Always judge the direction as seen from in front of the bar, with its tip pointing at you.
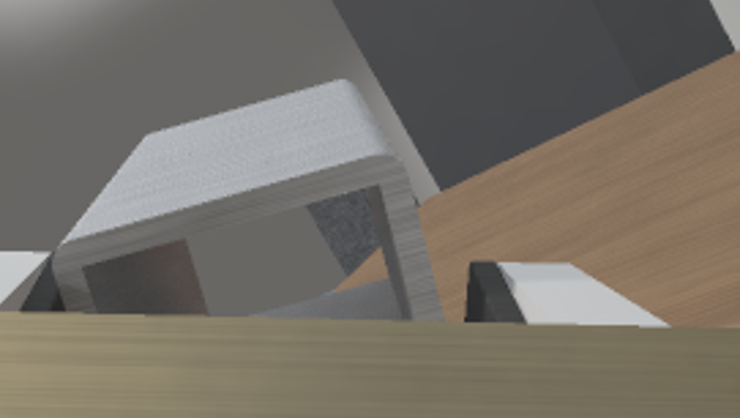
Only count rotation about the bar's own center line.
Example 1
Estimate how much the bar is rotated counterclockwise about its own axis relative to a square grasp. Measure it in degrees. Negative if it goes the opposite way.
-17
